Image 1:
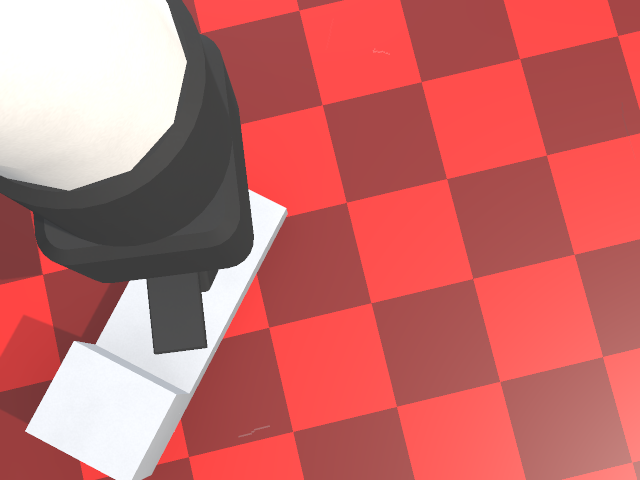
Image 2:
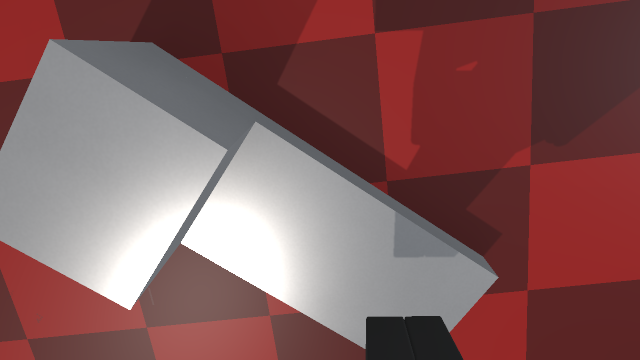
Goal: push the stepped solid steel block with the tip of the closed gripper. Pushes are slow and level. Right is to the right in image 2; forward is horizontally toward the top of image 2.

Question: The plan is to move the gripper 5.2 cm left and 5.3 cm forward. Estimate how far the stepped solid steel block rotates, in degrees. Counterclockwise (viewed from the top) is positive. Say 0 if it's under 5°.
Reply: 13

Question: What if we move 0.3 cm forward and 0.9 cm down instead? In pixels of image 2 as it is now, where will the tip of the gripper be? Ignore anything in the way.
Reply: (397, 312)

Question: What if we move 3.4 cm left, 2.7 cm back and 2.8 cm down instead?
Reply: (284, 353)

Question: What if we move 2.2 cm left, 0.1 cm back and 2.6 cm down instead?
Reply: (318, 290)

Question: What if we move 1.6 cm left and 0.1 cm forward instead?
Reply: (342, 338)
